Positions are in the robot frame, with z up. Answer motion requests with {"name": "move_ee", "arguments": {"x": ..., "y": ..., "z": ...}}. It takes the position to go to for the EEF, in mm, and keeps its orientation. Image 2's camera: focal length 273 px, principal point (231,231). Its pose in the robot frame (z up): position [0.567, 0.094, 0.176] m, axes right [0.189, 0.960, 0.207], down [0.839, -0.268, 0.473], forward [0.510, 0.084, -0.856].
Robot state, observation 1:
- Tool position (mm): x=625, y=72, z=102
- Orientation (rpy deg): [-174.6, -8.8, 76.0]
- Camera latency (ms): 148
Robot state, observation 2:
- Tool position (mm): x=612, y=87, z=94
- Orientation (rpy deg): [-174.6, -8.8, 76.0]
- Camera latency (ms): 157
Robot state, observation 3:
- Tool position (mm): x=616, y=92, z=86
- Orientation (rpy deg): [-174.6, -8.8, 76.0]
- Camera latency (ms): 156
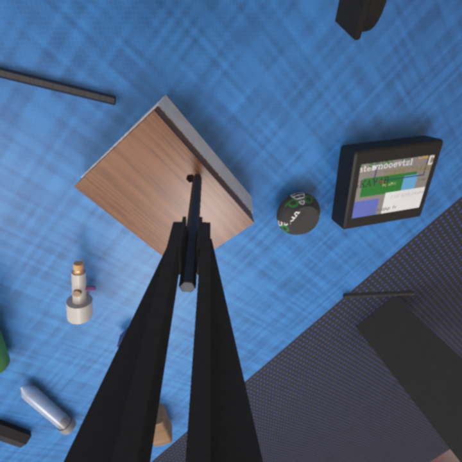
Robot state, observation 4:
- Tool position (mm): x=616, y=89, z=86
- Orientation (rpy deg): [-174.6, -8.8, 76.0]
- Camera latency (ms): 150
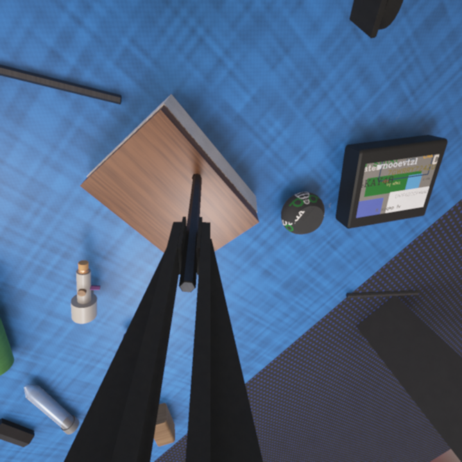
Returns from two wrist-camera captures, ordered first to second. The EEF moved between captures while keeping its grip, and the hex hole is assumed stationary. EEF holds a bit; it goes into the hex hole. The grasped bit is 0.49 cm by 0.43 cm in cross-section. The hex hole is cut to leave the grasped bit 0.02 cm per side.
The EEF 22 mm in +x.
{"name": "move_ee", "arguments": {"x": 638, "y": 89, "z": 86}}
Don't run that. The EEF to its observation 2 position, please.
{"name": "move_ee", "arguments": {"x": 612, "y": 87, "z": 94}}
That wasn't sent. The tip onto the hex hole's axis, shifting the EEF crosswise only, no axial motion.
{"name": "move_ee", "arguments": {"x": 617, "y": 88, "z": 86}}
